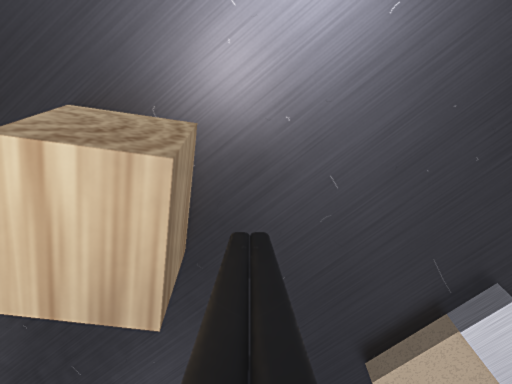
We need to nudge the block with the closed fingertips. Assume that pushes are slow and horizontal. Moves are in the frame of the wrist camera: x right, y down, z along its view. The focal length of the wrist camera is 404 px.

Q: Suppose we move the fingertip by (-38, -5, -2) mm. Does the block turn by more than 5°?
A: No

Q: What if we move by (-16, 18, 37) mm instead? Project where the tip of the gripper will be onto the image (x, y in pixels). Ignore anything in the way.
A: (213, 273)

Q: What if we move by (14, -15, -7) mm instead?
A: (295, 195)

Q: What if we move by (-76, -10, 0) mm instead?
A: (14, 210)

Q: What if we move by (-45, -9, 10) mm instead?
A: (120, 209)
